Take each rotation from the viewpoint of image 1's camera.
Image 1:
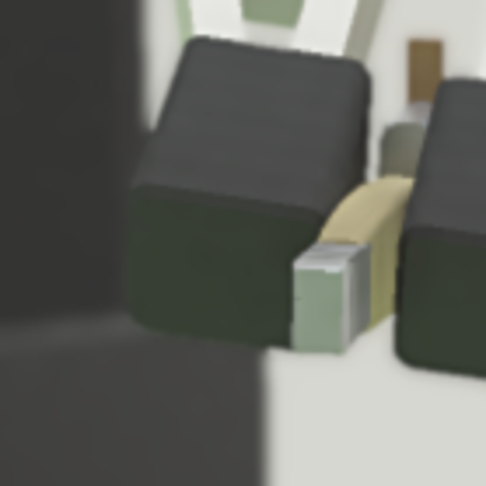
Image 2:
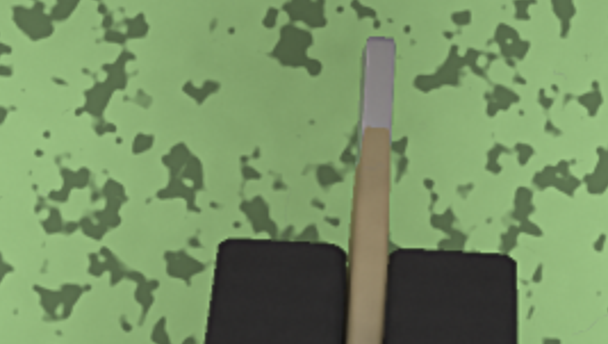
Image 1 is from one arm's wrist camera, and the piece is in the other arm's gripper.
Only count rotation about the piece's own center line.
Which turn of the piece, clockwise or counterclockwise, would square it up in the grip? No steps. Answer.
clockwise
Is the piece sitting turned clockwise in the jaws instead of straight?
no
